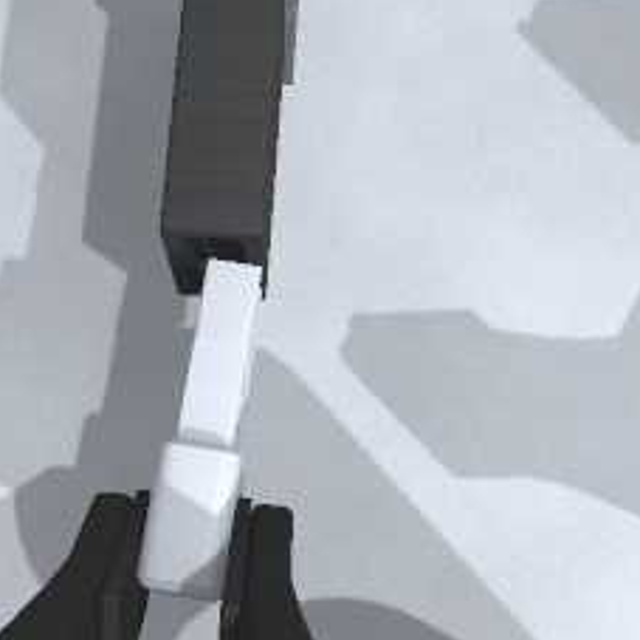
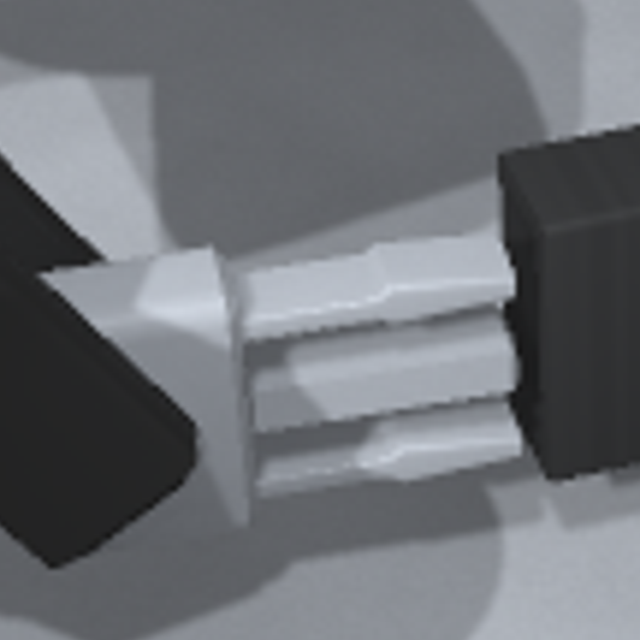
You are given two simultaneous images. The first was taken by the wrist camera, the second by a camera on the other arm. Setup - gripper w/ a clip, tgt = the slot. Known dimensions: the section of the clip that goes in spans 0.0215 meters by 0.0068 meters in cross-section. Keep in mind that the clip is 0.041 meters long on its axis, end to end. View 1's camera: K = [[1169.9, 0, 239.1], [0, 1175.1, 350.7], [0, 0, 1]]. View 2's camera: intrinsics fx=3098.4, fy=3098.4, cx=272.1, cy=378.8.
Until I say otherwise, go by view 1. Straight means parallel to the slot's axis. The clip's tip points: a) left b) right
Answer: b
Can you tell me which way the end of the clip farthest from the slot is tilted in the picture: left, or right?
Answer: Left
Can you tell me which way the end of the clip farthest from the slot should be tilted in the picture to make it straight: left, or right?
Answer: Right
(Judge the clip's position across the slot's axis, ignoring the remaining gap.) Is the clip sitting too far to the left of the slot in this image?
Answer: No
